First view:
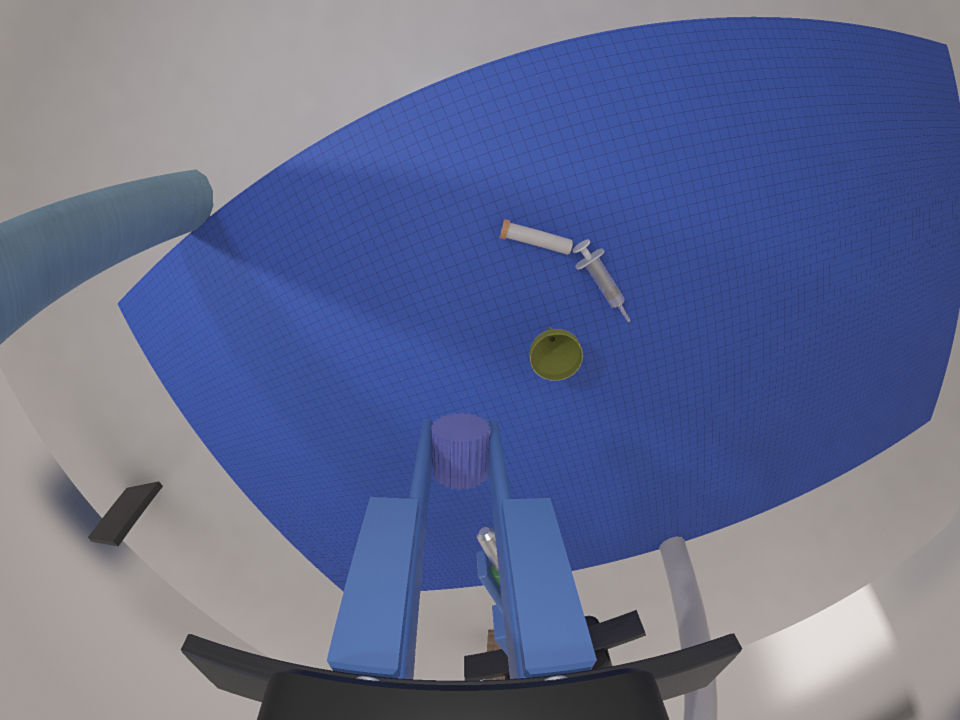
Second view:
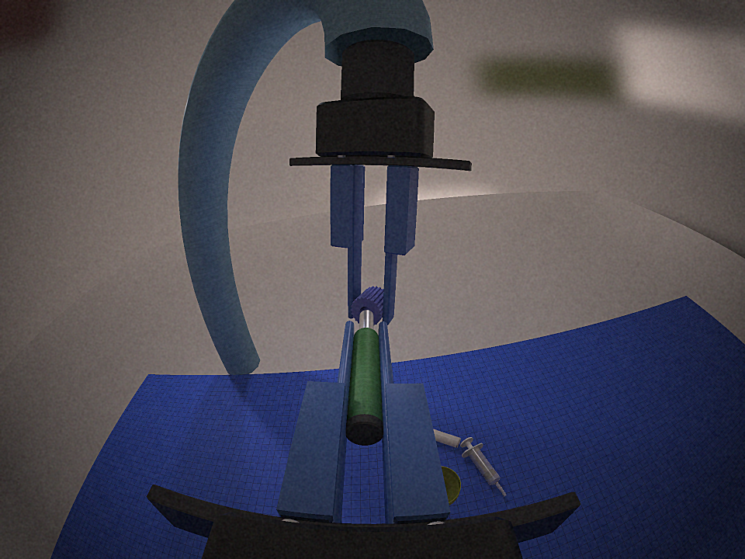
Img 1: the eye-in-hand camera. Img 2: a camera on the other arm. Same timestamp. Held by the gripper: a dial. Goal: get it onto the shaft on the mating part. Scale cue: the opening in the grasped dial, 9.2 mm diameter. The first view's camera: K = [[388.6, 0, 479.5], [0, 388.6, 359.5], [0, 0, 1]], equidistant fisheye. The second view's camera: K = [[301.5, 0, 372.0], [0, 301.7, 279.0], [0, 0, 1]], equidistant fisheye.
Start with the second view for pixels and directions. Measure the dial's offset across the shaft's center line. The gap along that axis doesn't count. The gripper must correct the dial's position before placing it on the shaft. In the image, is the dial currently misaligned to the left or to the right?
To the left
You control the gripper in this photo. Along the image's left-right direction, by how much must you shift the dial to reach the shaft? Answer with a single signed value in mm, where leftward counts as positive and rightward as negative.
-0.8 mm
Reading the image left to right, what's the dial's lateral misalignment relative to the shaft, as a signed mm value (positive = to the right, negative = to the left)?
-0.8 mm
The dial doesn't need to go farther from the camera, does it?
No, it doesn't.
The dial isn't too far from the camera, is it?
Yes, it is.
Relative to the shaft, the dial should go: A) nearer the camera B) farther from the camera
A
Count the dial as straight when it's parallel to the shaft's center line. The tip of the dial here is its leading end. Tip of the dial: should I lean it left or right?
Right.
